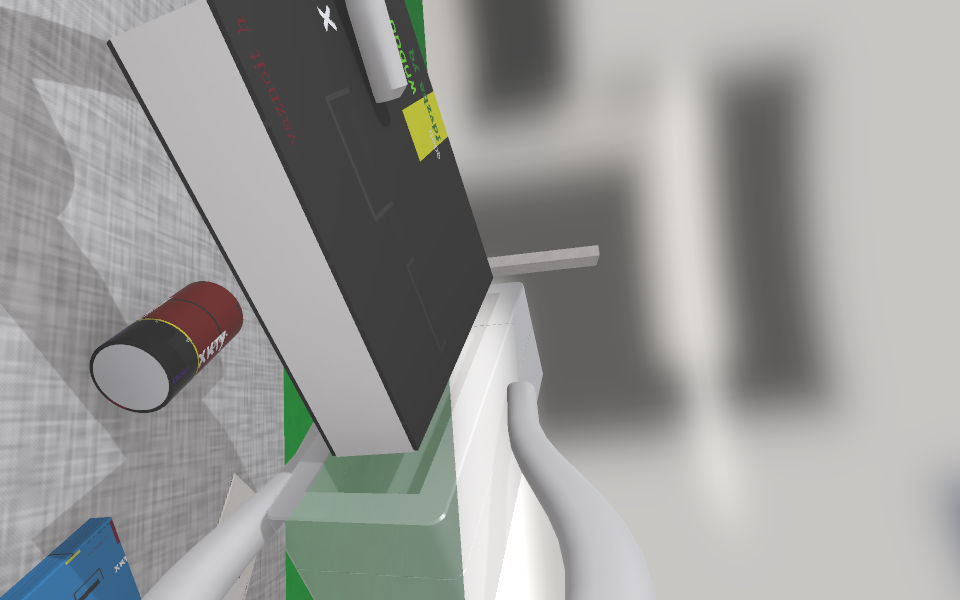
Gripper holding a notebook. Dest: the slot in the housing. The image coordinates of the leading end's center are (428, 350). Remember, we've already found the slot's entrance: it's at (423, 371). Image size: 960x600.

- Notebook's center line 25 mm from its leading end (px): (395, 266)
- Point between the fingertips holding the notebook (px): (332, 112)
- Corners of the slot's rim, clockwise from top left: (425, 300), (500, 292), (419, 494), (304, 492)
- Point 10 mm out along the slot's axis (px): (412, 338)
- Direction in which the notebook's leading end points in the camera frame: [0.29, 0.86, 0.42]
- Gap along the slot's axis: 2.8 mm
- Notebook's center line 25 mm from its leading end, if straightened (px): (401, 265)
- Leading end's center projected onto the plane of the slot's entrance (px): (431, 359)
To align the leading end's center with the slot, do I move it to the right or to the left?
Left
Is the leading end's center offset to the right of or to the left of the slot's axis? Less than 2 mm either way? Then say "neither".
Right
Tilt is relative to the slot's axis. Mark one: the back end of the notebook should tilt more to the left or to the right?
right
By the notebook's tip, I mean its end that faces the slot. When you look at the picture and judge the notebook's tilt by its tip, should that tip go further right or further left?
The tip should go further left.
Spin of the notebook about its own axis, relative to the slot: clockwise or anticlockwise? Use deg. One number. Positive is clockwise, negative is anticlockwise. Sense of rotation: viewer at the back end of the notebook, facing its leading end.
0
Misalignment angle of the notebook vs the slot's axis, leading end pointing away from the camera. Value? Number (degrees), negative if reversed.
-1
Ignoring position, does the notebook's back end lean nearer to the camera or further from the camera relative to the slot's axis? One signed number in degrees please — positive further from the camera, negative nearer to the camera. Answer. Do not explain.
1
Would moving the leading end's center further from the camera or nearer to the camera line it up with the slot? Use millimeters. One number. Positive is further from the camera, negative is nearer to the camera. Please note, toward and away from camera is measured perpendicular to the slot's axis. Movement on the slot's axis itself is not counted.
-4.3
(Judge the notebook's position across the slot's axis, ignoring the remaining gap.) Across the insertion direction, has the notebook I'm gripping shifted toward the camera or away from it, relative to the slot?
It has shifted away from the camera.
